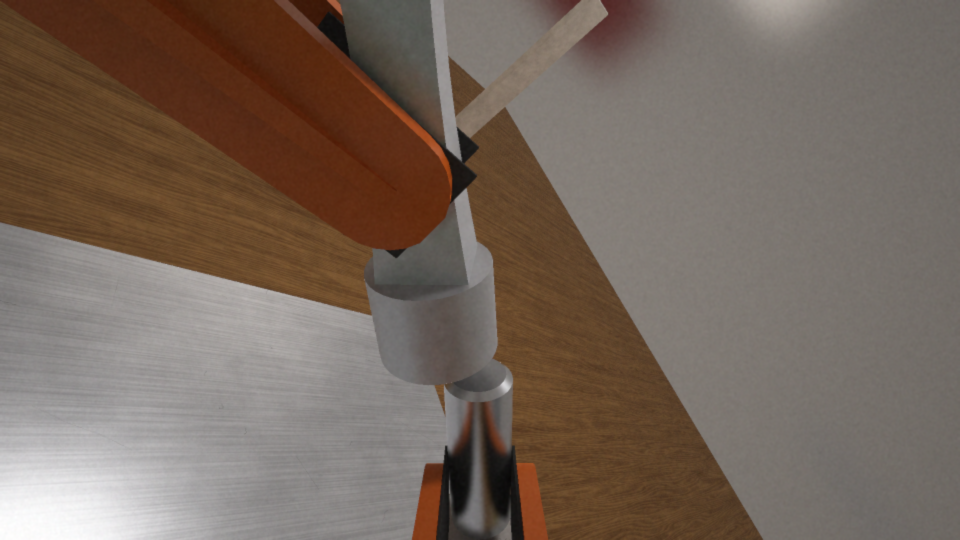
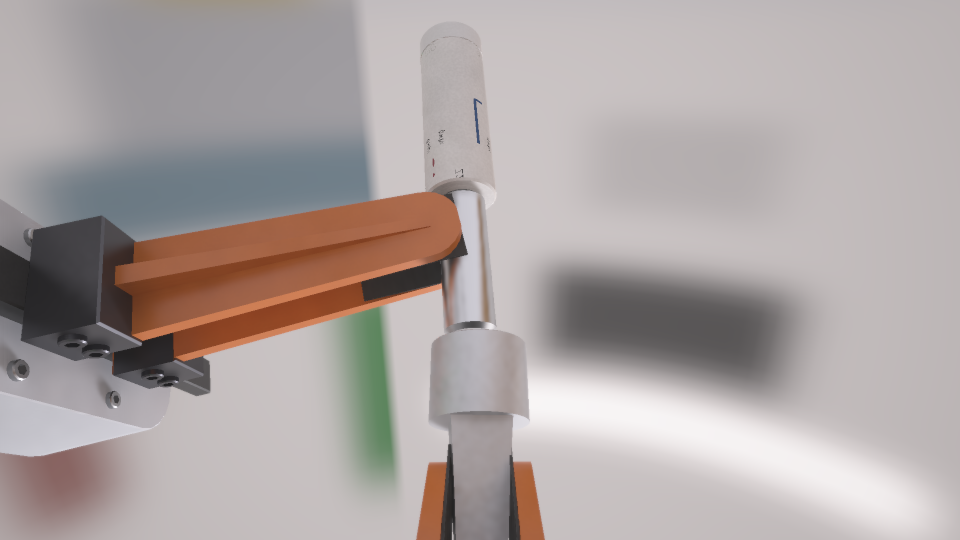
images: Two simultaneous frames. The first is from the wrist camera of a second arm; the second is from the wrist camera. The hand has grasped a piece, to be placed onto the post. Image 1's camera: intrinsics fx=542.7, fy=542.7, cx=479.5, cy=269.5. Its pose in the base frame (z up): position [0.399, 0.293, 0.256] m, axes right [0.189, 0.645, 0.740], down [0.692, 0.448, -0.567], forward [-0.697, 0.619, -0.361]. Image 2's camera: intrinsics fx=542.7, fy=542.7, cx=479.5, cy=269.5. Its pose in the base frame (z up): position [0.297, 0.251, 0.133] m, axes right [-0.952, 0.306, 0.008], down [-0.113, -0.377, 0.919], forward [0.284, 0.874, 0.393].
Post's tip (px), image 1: (478,373)
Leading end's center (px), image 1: (439,345)
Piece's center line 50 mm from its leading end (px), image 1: (405,84)
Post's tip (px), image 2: (470,335)
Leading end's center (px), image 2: (478,346)
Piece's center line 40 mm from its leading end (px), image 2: (479,526)
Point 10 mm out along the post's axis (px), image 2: (473,372)
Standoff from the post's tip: 5.6 mm
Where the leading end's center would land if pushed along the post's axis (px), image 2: (477,324)
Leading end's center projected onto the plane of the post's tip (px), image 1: (440,367)
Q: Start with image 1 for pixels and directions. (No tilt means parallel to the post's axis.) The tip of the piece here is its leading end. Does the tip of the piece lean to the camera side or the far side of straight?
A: It leans to the far side, by 3.6°.
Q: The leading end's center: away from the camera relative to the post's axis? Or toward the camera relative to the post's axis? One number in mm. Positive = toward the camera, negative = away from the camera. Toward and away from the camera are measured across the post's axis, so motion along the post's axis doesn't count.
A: -2.4
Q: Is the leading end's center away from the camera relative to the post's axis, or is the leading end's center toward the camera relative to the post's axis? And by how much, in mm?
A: Away, 2.4 mm
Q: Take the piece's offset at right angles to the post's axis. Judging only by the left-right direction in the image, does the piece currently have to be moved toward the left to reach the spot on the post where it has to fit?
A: No
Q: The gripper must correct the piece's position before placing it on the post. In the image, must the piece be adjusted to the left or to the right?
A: To the right
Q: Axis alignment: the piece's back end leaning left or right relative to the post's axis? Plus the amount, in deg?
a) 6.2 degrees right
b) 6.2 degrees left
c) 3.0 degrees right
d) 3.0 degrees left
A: d
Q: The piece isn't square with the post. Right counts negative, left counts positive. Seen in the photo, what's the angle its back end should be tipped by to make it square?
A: -3.0°
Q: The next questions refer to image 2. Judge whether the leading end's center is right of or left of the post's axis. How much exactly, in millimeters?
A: Right, 1.8 mm
